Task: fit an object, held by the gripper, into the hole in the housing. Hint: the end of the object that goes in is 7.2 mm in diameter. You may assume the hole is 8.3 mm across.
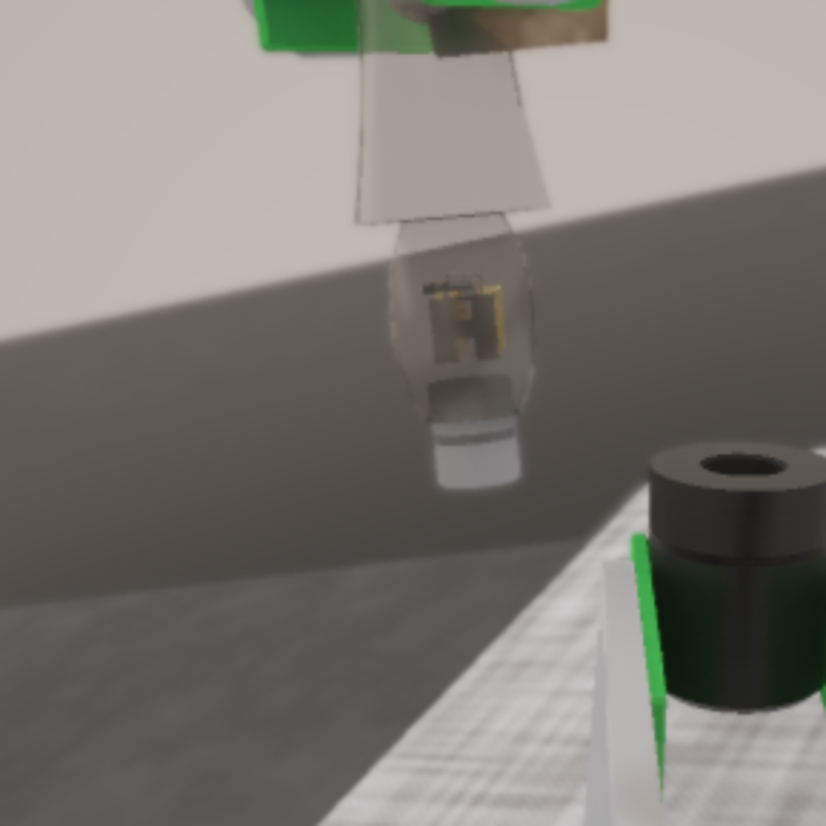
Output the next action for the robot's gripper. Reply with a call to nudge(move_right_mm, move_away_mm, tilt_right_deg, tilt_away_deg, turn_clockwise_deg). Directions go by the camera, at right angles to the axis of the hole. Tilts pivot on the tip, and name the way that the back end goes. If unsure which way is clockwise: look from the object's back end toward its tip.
nudge(24.8, 24.2, 6, -6, 0)
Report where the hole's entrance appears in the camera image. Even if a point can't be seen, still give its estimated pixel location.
(743, 464)
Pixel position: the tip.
(479, 481)
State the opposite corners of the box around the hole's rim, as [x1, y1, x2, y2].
[703, 454, 784, 475]
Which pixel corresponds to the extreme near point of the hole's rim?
(746, 475)
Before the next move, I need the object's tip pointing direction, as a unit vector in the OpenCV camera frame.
[0.09, 0.98, 0.19]
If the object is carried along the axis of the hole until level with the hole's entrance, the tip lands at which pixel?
(480, 532)
